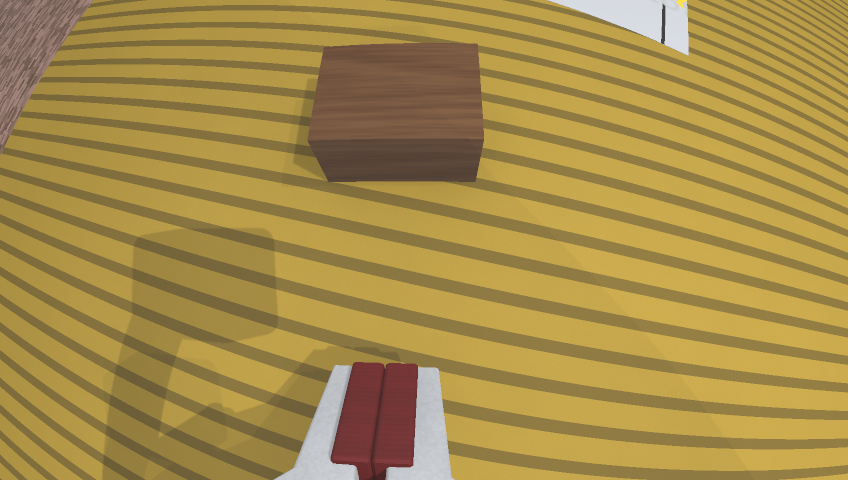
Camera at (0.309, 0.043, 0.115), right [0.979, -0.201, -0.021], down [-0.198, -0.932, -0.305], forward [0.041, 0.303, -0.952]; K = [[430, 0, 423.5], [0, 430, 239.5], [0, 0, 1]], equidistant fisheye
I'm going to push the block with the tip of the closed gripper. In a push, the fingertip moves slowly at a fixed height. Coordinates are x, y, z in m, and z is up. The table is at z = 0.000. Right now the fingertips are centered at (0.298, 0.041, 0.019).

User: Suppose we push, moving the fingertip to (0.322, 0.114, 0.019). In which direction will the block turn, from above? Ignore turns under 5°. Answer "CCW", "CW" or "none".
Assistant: CCW

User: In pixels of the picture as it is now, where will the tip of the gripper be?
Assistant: (427, 96)
